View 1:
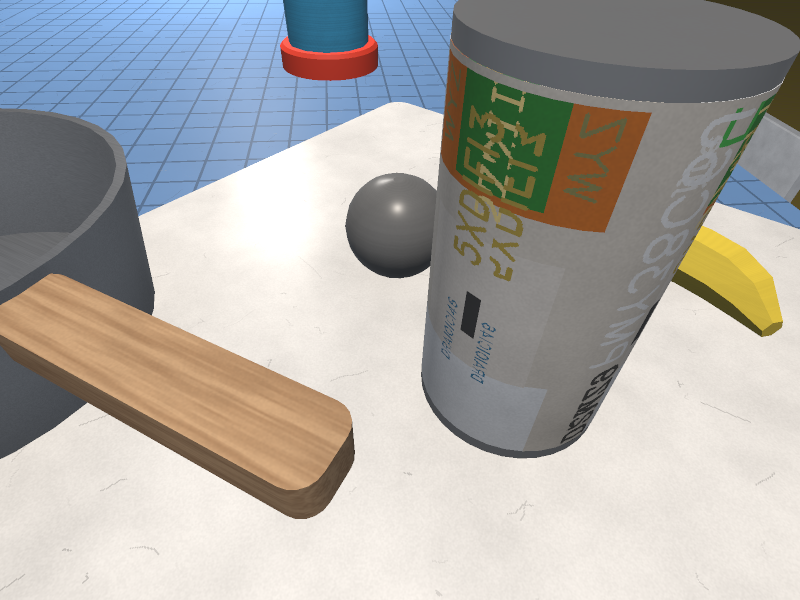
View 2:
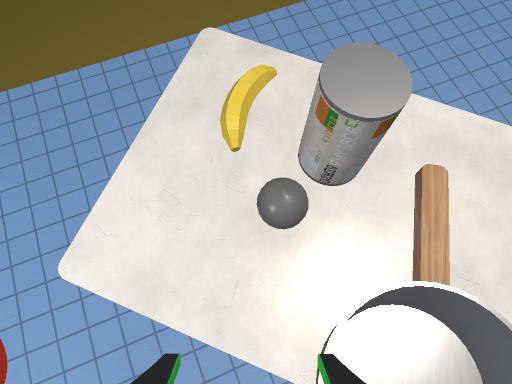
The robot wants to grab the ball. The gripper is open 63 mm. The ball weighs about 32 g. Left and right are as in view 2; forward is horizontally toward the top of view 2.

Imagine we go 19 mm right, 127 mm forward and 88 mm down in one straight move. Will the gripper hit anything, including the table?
No
